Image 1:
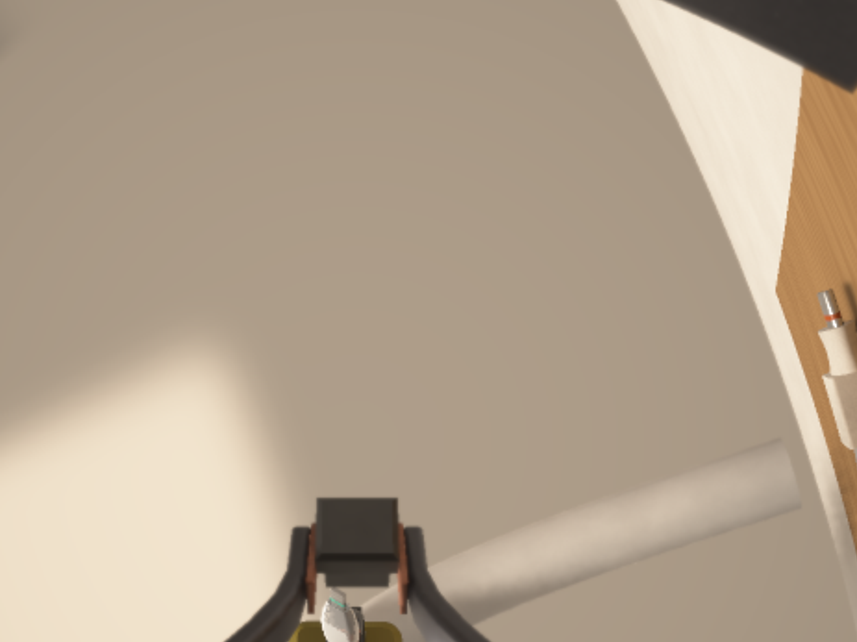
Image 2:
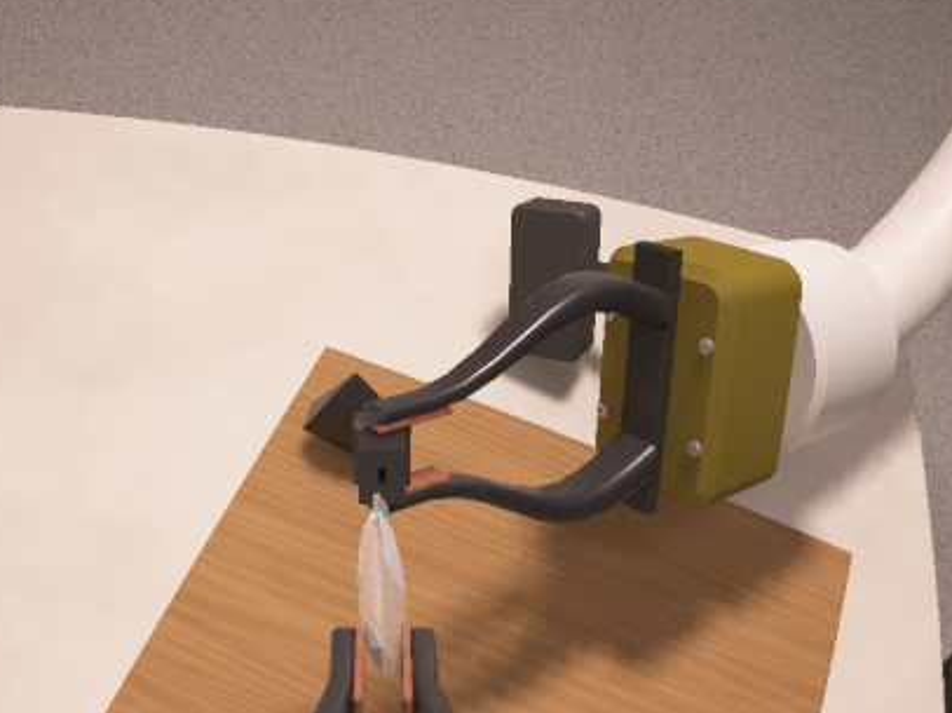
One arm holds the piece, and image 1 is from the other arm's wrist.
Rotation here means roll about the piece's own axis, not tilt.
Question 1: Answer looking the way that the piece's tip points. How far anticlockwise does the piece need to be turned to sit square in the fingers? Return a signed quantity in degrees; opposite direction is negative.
-31.6
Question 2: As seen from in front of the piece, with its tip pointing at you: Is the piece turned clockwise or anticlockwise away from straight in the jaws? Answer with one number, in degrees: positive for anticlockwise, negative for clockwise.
-31.6
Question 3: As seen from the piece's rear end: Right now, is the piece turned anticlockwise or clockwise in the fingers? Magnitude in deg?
31.6° anticlockwise
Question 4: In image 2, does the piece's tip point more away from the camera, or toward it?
away
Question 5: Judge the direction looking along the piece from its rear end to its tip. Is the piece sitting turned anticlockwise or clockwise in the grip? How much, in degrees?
31.6° anticlockwise
